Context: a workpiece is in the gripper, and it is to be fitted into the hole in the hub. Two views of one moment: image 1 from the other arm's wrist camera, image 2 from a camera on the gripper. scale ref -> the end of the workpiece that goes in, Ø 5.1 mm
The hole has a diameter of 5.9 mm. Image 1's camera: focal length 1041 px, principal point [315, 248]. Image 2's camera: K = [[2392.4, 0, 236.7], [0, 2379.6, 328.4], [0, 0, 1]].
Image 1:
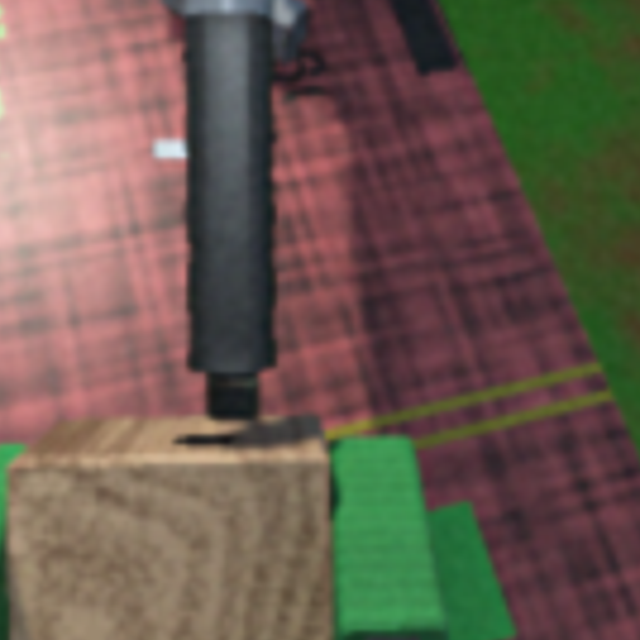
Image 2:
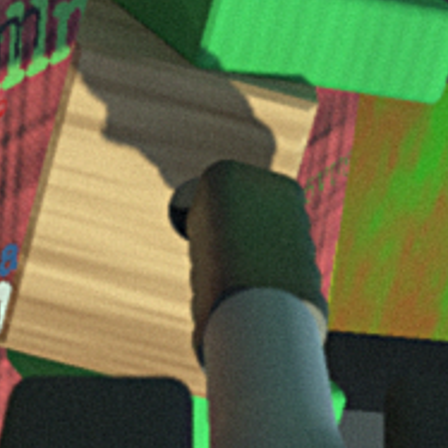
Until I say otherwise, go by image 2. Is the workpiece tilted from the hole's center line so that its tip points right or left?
left
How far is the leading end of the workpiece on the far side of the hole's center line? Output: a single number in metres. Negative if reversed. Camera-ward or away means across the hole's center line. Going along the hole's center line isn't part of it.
-0.0022
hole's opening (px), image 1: [204, 439]
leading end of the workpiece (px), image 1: [233, 417]
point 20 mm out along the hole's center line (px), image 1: [201, 235]
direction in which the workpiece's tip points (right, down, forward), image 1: [0.01, 1.00, 0.04]
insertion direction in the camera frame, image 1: [0.02, 1.00, 0.01]
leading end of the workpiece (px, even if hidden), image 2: [244, 196]
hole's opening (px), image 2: [202, 211]
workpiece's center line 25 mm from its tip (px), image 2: [255, 288]
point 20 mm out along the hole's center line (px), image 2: [199, 283]
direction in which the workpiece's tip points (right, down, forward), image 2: [-0.03, -0.34, 0.94]
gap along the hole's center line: 0.0026 m
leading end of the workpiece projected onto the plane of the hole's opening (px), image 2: [244, 188]
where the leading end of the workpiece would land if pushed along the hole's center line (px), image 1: [234, 444]
